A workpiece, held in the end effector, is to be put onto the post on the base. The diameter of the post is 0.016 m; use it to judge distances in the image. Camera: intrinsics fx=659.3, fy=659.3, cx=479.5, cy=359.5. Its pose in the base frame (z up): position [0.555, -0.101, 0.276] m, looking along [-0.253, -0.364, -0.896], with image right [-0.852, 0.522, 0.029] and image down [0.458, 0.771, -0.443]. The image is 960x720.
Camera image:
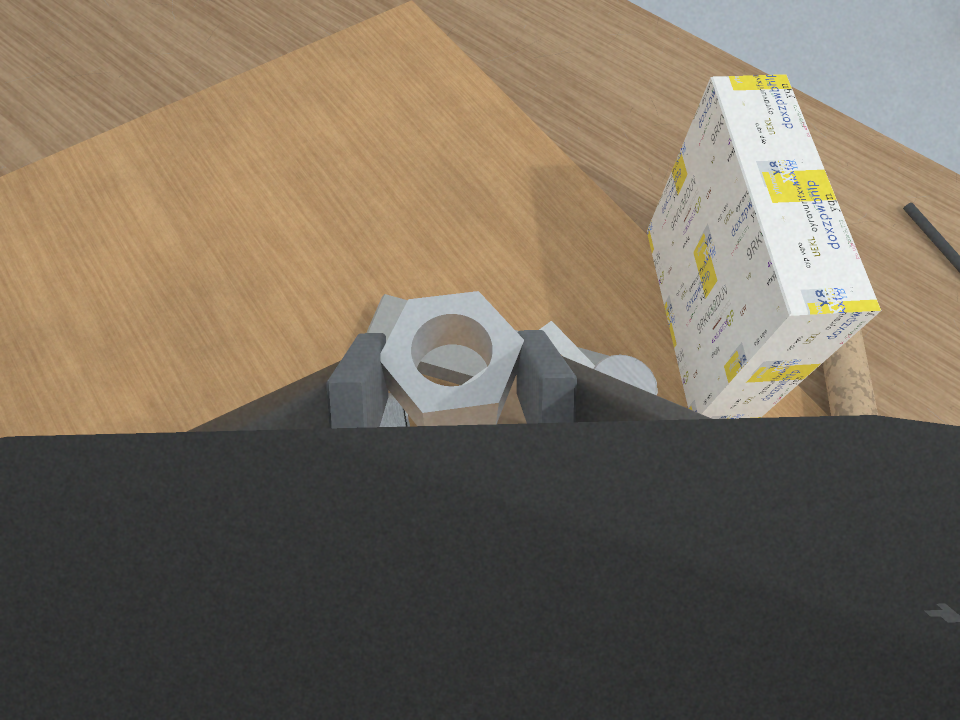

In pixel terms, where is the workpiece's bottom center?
(452, 377)

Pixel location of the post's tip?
(623, 384)

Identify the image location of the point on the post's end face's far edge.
(629, 356)

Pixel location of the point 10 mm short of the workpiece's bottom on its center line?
(452, 357)

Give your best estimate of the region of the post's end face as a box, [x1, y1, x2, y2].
[591, 355, 655, 413]

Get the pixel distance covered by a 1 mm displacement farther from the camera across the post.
3.9

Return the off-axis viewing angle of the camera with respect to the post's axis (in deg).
28 degrees

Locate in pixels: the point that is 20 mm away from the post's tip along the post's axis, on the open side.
(646, 342)

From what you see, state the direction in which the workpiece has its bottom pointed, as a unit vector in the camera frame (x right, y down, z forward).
[-0.03, 0.44, 0.90]

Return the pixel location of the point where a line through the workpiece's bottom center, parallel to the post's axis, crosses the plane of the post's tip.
(452, 384)

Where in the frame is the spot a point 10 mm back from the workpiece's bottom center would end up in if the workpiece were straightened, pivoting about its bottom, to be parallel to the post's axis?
(452, 357)

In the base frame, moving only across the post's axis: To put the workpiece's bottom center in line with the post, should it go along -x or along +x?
-x

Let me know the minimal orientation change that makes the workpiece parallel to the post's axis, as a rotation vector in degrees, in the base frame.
[0, 0, 0]

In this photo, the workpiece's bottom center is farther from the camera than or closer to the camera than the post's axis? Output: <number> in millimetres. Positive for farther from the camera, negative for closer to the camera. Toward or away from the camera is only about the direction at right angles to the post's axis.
-11

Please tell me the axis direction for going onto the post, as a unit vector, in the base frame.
[0.00, 0.00, -1.00]

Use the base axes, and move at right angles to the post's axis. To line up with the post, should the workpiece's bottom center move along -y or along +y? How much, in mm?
+y, 20 mm

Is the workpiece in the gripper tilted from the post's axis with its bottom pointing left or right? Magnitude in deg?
0 degrees
